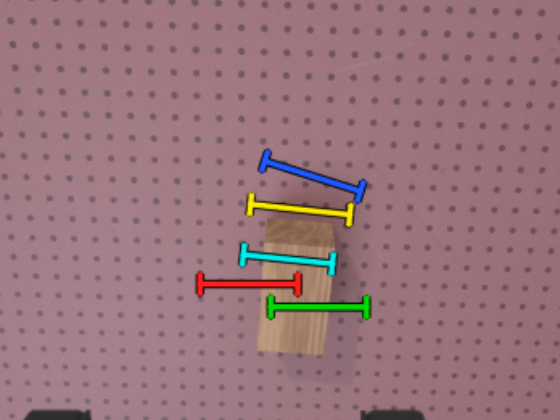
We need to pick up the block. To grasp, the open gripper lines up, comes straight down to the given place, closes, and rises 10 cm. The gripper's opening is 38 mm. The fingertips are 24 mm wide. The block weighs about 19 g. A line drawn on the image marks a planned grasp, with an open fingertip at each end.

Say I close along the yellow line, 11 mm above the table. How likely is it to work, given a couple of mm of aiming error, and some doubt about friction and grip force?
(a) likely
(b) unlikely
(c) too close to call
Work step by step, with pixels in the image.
Open fingertips: (250, 204) and (349, 214)
Way in: clear.
The fingers overlap it by 17 mm from their tips.
Width at the pads: 25 mm
Once gripped, the pads press on it head-on.
Weight: about 19 g
Center of mass: (295, 285), 21 mm horizontally from the middle of where it's gripped
The pads can hold that.
Answer: a
